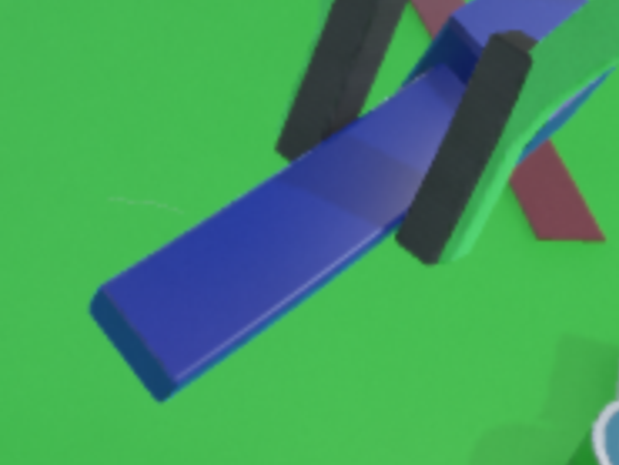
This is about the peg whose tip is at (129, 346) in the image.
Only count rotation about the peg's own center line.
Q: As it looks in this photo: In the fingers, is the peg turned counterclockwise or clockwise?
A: Clockwise

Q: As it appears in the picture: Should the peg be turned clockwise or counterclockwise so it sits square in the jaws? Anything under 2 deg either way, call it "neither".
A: Counterclockwise

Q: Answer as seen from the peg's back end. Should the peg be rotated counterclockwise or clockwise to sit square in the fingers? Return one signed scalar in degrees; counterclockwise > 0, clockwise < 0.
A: -18
